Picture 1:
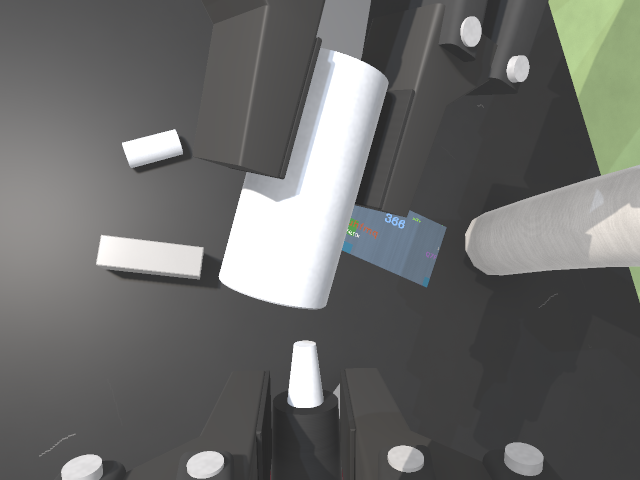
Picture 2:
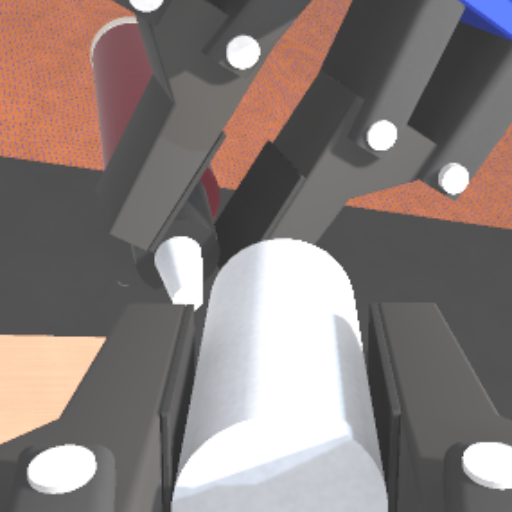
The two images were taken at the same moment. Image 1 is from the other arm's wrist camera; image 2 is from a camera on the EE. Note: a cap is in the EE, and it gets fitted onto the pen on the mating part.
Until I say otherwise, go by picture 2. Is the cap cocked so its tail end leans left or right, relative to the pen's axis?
Left
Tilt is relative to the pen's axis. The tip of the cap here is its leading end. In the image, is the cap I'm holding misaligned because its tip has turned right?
Yes
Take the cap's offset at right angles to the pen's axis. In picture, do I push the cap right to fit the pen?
No
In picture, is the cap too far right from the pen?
Yes
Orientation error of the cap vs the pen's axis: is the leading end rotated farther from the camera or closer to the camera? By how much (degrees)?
Farther, 12°
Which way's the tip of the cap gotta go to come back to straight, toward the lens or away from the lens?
Toward
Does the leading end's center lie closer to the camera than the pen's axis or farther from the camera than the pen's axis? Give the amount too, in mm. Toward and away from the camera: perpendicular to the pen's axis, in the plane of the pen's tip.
Closer, 3 mm
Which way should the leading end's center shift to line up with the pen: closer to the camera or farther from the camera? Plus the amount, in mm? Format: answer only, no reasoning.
Farther, 3 mm
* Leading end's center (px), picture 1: (272,291)
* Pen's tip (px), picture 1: (304,343)
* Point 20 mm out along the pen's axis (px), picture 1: (303,239)
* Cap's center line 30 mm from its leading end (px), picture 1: (320,116)
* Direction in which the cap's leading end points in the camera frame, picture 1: [-0.27, 0.96, 0.06]
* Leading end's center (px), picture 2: (282,305)
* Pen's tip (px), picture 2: (188,299)
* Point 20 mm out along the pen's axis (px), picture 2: (211,396)
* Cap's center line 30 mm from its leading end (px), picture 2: (280,453)
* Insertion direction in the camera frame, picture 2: [-0.27, -0.35, 0.90]
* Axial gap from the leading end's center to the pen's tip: 12 mm
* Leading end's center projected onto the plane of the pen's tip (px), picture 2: (261,254)
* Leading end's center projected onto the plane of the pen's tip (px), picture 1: (274,363)
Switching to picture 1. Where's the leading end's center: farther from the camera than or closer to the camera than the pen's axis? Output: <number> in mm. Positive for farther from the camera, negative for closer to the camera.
-11
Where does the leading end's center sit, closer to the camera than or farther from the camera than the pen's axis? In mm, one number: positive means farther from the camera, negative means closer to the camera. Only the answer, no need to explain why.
-11
